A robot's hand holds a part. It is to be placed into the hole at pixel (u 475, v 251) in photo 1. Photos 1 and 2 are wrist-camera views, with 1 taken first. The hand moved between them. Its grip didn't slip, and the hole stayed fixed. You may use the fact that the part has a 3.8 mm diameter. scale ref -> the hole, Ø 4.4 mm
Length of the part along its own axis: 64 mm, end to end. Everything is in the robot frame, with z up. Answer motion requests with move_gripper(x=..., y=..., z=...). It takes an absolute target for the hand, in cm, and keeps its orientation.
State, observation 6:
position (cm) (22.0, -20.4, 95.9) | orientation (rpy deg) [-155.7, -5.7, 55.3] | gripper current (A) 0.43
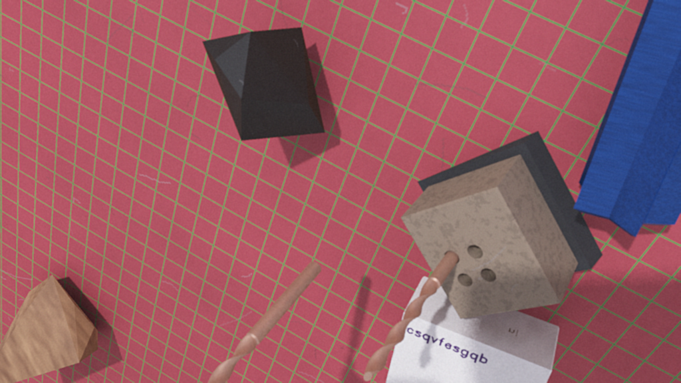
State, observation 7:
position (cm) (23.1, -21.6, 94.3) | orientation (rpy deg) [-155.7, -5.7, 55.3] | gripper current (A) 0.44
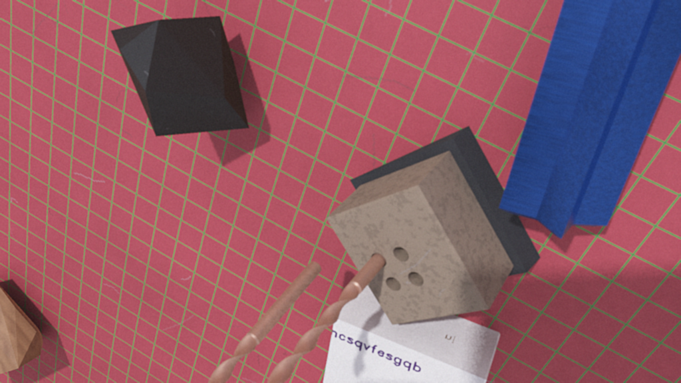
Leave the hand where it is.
move_gripper(x=23.1, y=-21.6, z=94.3)
